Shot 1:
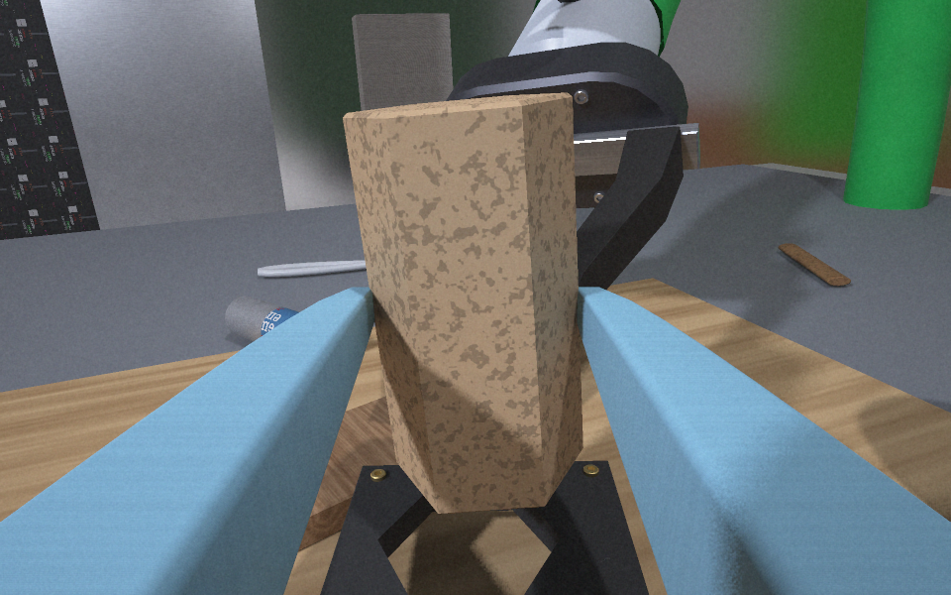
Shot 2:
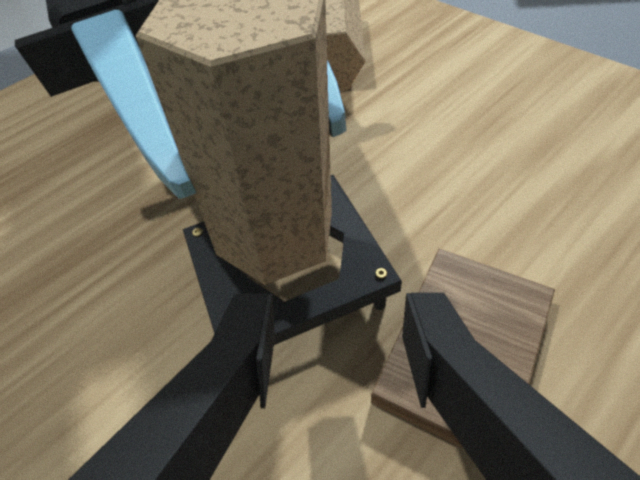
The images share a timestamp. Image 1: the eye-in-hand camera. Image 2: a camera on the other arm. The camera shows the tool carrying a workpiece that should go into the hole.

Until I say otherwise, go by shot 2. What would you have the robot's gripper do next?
Swing the workpiece's upper end 3° left, pivoting on its leading end. Move the workpiece 4.7 mm right and 4.6 mm away from the camera. Then guide it straight in.
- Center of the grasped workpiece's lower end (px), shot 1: [489, 458]
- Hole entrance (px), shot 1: [468, 538]
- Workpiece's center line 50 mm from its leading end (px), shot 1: [469, 241]
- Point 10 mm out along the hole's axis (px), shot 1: [466, 502]
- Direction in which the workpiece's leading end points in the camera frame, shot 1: [0.09, 0.94, 0.34]
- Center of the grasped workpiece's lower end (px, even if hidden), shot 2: [276, 234]
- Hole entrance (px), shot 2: [294, 252]
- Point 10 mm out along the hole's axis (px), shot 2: [290, 236]
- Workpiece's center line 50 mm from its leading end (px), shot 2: [253, 111]
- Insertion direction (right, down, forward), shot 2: [0.08, 0.60, 0.80]
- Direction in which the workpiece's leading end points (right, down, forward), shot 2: [0.04, 0.61, 0.79]
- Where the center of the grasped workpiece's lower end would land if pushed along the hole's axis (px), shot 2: [284, 265]
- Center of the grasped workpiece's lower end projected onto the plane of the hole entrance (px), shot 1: [492, 526]
